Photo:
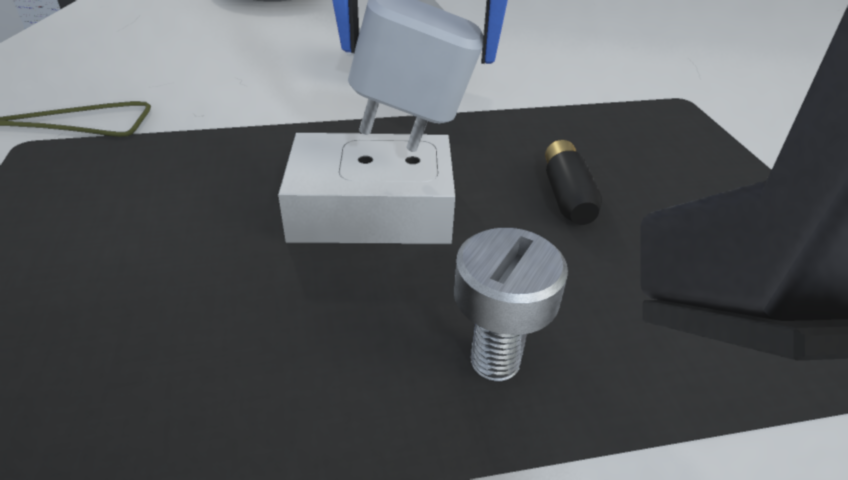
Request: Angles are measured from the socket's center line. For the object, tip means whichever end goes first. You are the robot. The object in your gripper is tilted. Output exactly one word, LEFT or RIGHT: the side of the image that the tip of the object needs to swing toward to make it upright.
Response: RIGHT

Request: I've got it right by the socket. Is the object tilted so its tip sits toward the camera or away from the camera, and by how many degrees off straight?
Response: Tip away from the camera, 2°

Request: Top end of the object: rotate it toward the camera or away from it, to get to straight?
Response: Away

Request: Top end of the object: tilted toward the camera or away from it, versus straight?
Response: Toward

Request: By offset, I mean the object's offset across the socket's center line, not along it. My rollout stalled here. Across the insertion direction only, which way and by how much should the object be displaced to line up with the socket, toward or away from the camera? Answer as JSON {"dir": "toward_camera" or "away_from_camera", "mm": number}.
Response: {"dir": "away_from_camera", "mm": 5}

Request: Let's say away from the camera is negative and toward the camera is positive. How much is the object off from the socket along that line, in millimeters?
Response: +5 mm

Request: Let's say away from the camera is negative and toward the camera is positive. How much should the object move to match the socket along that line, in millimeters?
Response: -5 mm

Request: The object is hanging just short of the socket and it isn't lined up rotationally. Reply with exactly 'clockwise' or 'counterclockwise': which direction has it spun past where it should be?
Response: clockwise

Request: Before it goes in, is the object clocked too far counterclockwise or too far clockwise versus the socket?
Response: clockwise

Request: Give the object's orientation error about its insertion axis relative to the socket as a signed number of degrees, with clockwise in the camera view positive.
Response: 10°
